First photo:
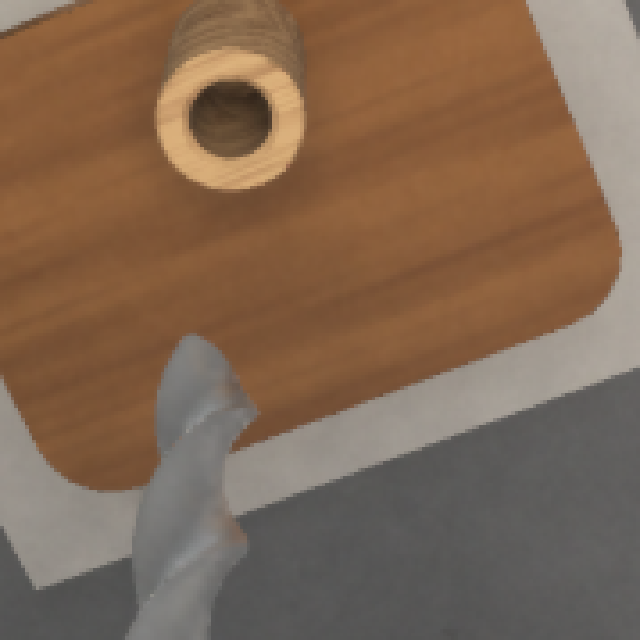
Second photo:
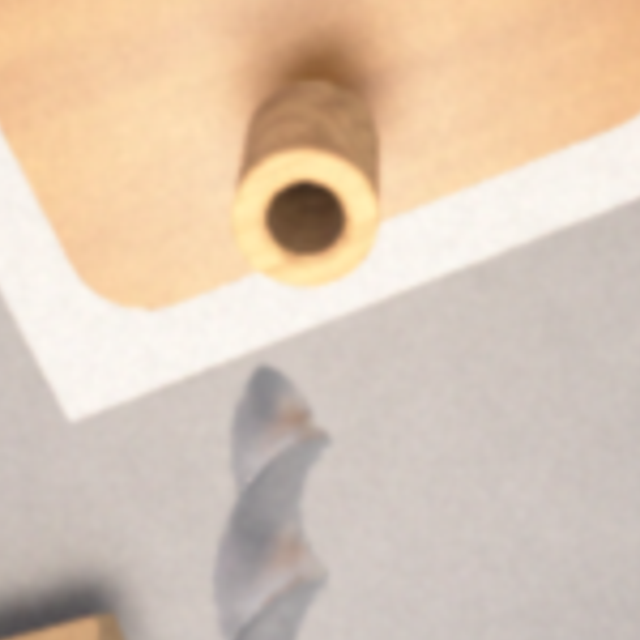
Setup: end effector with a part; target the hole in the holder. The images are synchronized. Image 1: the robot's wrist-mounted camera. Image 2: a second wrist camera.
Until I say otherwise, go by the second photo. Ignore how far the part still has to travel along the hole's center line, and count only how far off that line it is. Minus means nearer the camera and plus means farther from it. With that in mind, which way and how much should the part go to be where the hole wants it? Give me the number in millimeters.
+5 mm
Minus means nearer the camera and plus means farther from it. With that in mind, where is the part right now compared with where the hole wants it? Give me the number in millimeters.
-5 mm
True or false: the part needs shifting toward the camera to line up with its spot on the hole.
False
